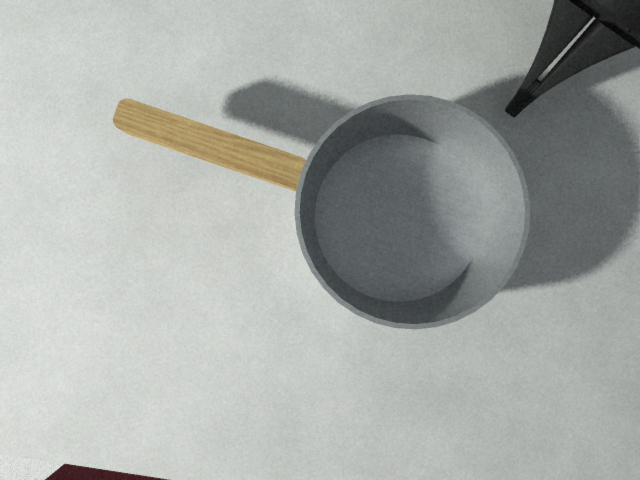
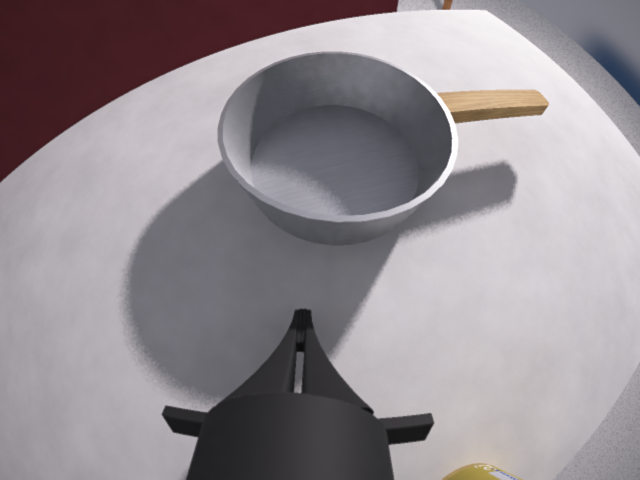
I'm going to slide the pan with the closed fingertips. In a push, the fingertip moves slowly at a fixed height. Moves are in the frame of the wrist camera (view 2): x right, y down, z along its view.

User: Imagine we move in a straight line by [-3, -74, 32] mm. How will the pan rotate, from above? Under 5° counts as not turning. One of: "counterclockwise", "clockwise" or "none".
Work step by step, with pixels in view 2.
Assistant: The push goes from [303, 313] to [300, 196].
In view 2, it goes mostly up.
The center of mass is at [348, 145]. Projected to the push's height, it's at [346, 154].
The push's line passes left of the center of mass.
Pushing up, left of the center of mass, turns it clockwise.
Answer: clockwise

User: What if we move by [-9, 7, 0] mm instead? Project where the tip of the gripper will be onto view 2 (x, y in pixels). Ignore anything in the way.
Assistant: [288, 324]

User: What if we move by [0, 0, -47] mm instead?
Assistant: [297, 338]
